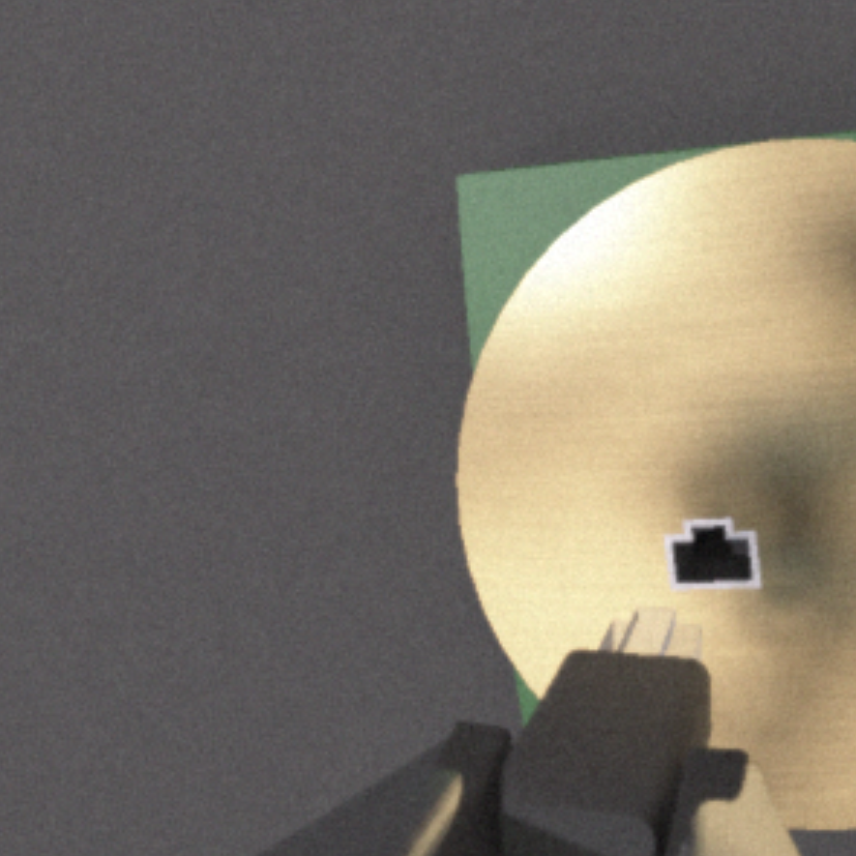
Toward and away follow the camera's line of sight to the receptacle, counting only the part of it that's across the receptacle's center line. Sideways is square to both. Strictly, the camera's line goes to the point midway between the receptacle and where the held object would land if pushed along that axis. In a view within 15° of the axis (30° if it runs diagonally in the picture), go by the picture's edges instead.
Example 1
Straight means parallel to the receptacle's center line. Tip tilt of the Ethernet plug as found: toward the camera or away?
As found, the tip is tilted 1.7° toward the camera.
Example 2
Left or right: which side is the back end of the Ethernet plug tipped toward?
Right
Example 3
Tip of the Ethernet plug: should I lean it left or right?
Right.
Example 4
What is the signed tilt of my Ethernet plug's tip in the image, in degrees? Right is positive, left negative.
-5.2°
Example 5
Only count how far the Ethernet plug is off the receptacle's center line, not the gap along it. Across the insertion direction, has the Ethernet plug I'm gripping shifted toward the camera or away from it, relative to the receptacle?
It has shifted away from the camera.
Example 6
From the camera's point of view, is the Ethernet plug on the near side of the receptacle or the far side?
The far side.
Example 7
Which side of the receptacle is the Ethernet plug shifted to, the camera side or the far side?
The far side, 4.6 mm.
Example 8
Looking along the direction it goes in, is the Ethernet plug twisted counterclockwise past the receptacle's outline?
No.
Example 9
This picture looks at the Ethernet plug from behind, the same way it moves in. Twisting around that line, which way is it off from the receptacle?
Clockwise.
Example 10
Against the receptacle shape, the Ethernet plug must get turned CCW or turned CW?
CCW
